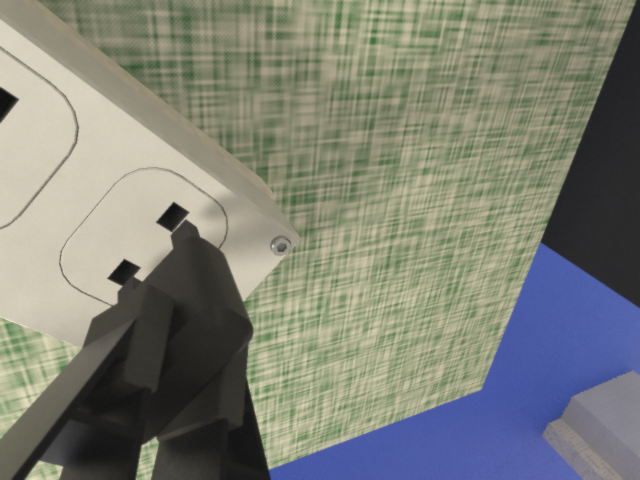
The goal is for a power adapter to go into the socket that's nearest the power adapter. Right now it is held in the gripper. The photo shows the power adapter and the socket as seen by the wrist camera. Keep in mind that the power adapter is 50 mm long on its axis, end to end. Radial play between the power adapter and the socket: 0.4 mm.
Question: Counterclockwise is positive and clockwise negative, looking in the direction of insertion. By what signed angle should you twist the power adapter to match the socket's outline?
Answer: +2°
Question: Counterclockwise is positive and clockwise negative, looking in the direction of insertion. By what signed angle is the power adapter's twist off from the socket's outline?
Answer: -2°
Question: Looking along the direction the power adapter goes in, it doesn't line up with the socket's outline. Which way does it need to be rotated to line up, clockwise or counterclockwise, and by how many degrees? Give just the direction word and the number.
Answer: counterclockwise 2
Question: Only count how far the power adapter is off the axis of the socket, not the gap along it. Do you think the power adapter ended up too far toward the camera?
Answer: No
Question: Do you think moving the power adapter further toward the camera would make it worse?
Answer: No
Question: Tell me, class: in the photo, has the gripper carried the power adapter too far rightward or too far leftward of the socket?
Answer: It has carried it too far rightward.
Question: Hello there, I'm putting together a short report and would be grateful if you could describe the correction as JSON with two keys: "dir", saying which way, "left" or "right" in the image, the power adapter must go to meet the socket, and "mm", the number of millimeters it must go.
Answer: {"dir": "left", "mm": 2}
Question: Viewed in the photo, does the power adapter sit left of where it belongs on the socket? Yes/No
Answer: No
